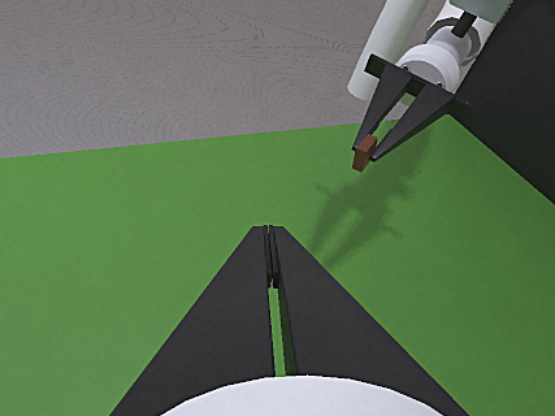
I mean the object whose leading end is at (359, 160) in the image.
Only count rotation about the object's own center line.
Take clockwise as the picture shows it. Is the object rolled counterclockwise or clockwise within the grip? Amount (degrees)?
Counterclockwise, 9.0°
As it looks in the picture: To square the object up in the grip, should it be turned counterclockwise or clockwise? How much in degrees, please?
Clockwise, 9.0°
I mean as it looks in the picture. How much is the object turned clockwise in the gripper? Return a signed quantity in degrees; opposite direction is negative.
-9.0
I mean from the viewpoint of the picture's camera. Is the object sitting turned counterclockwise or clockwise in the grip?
Counterclockwise
